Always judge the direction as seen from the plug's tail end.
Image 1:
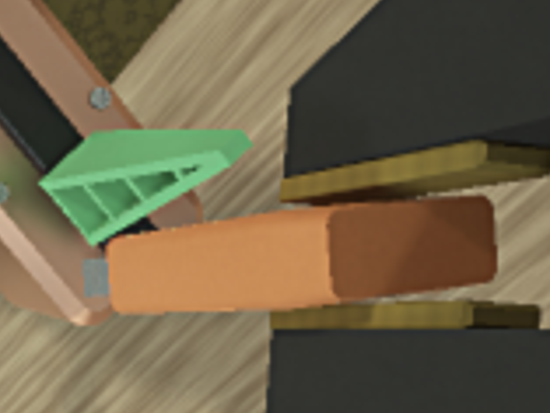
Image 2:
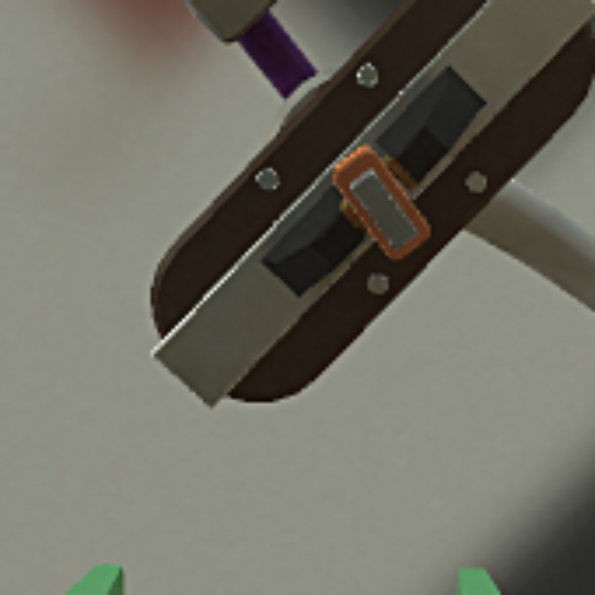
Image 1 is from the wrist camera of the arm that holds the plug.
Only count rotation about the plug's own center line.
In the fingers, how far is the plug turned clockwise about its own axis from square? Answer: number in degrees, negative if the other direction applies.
-10
